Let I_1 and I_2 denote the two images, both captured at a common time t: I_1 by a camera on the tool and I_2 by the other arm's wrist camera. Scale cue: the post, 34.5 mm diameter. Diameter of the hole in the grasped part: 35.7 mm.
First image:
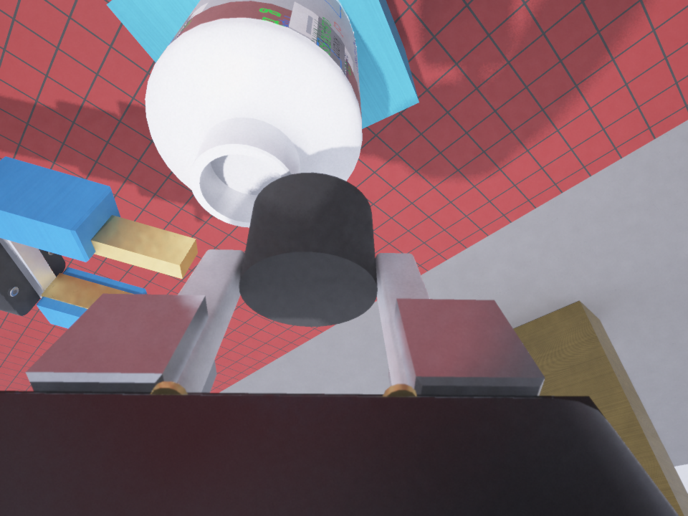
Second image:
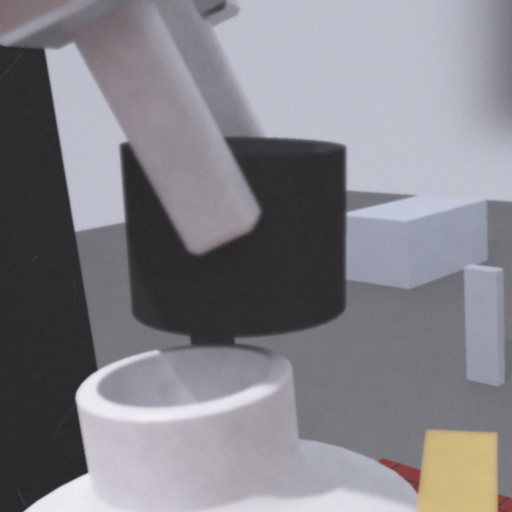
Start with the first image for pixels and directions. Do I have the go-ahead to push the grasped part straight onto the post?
Not yet. Tilt the grasped part's tail end 4° closer to the camera, pivoting on its leading end. Move the grasped part 23.4 mm left and 2.2 mm closer to the camera. Then slide it straight on.

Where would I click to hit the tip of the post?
(244, 191)

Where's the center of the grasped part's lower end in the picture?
(312, 217)

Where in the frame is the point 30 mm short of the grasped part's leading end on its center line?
(309, 294)

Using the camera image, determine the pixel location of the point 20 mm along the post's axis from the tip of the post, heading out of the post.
(233, 234)

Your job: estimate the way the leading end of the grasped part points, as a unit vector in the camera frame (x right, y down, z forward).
[-0.01, -0.79, 0.61]

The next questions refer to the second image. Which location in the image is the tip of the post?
(186, 374)

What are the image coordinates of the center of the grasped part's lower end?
(241, 307)

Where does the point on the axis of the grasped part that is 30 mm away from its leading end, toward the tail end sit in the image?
(235, 145)

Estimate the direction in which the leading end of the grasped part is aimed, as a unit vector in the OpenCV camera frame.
[-0.02, 0.96, 0.29]

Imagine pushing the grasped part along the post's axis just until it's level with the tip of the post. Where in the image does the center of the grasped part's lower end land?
(244, 331)

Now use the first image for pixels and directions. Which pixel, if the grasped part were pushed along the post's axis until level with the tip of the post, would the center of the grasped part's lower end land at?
(313, 208)
